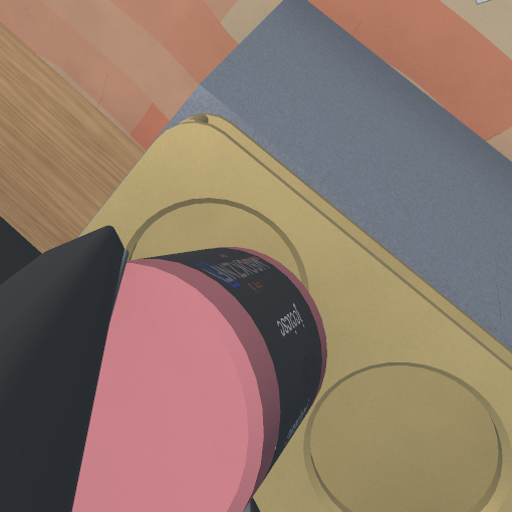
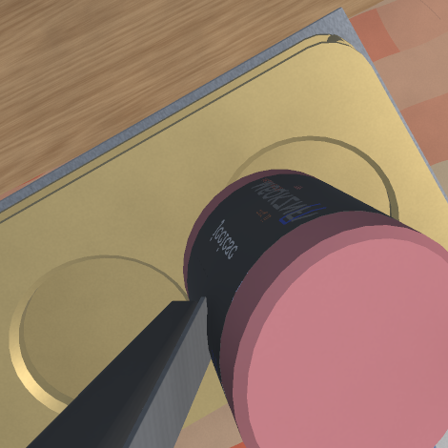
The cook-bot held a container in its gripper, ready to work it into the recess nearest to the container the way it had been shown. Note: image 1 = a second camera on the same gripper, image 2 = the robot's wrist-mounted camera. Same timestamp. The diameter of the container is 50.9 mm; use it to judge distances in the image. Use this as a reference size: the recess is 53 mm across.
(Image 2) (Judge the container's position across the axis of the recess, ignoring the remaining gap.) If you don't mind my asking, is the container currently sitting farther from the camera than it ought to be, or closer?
farther

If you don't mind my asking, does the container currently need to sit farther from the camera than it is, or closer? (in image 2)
closer

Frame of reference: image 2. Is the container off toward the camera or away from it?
away

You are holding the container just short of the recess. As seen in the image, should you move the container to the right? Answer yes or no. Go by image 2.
Yes

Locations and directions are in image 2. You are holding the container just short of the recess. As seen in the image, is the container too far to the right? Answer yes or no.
No

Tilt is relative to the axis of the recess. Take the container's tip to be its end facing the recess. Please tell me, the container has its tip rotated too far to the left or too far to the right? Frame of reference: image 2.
Too far to the left.

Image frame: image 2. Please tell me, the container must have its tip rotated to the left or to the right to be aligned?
To the right.

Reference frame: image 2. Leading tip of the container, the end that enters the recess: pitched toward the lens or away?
Away

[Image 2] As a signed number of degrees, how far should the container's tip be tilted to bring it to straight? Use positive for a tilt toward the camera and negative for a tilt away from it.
+7°

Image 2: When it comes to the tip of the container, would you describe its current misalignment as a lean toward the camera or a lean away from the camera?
Away
